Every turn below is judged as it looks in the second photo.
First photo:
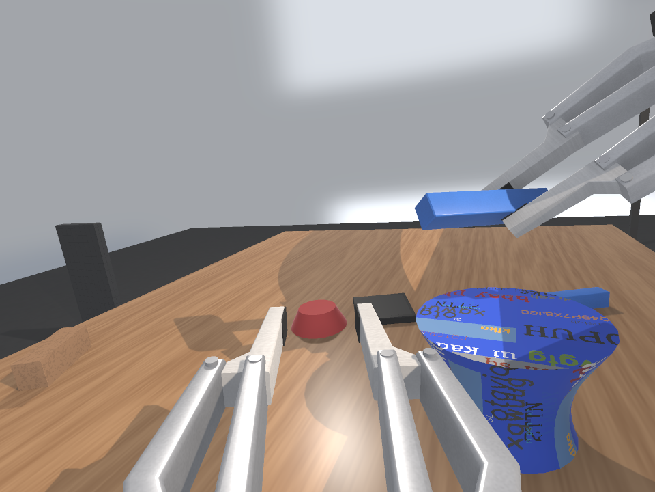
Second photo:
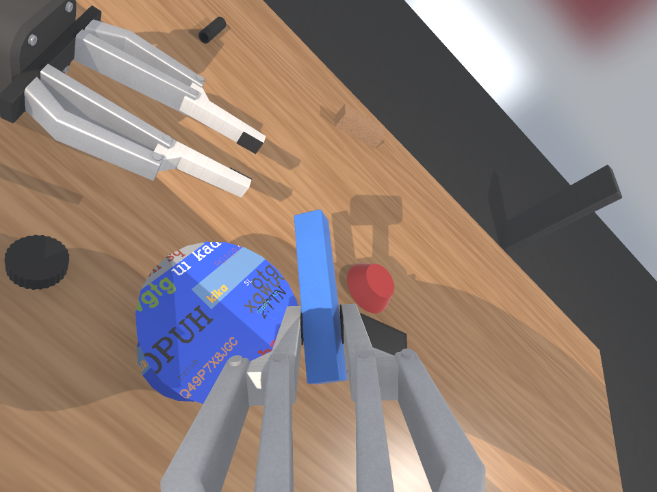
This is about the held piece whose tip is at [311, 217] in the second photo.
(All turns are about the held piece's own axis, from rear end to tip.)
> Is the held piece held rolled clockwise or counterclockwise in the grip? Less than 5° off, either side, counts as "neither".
Counterclockwise

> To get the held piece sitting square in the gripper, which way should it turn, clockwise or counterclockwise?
Clockwise

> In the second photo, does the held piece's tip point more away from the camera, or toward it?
Away
